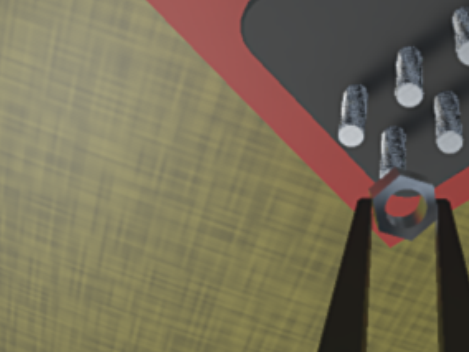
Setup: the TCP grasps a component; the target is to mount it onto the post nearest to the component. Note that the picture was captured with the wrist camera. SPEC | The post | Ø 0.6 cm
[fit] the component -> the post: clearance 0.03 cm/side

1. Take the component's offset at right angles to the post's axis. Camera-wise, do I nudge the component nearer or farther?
farther
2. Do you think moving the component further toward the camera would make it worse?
Yes
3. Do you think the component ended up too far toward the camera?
Yes
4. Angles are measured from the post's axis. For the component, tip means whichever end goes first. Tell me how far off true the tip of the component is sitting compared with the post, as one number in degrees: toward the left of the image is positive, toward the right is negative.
11°
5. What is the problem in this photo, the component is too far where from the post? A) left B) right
A
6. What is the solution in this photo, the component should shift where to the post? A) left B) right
B
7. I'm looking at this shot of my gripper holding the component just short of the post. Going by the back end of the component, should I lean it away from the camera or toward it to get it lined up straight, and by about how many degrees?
Away from the camera, 16°
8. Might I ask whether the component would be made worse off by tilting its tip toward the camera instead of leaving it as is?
No
